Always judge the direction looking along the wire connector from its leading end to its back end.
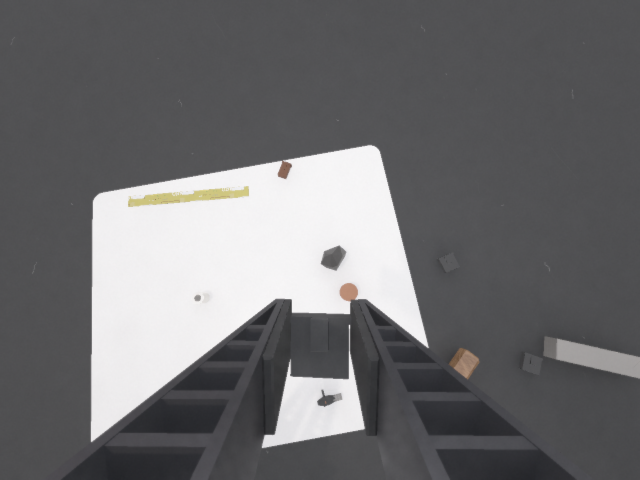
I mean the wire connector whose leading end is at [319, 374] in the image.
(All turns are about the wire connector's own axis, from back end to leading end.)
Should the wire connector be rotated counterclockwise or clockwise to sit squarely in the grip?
Clockwise
